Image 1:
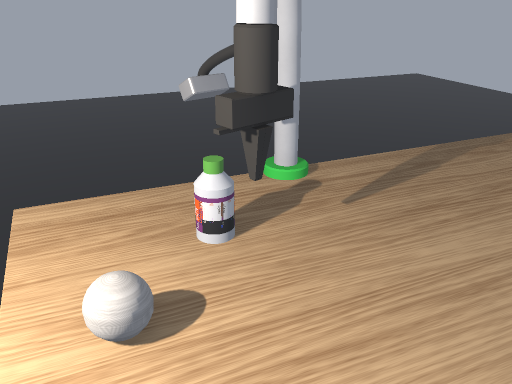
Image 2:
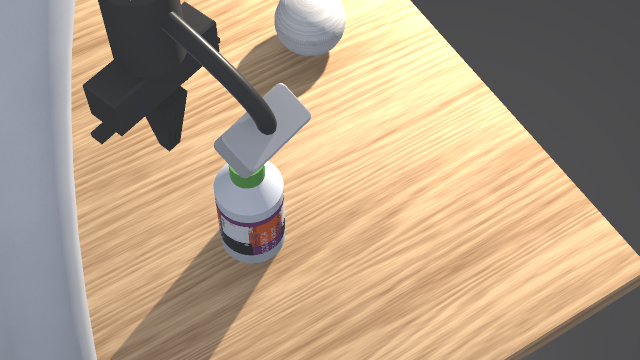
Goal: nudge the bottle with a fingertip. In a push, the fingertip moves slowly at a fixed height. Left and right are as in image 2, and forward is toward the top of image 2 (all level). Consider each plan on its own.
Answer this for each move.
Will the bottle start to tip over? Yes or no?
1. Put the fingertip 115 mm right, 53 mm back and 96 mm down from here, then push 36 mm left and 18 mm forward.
No
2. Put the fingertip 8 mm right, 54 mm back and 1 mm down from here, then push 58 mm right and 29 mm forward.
Yes
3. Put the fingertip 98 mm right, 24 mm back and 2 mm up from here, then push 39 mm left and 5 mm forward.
Yes
